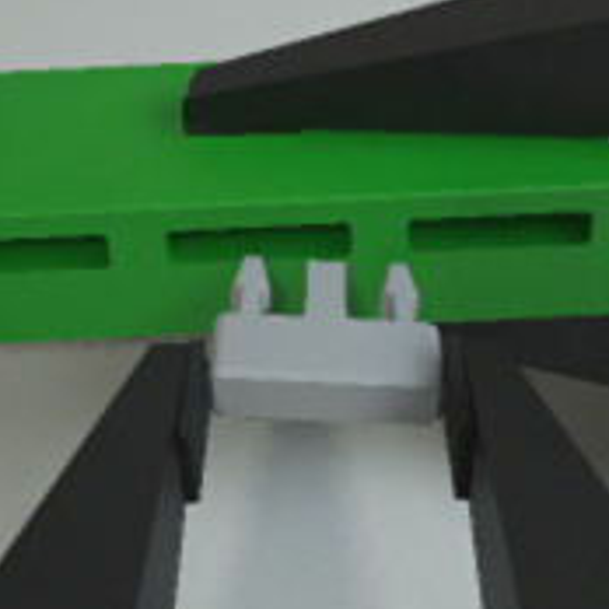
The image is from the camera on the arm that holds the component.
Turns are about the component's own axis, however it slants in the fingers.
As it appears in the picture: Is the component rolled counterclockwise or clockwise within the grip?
clockwise
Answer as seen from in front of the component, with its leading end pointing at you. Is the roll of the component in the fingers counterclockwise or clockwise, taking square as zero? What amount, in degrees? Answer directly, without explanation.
4° counterclockwise
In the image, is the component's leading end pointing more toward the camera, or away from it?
away
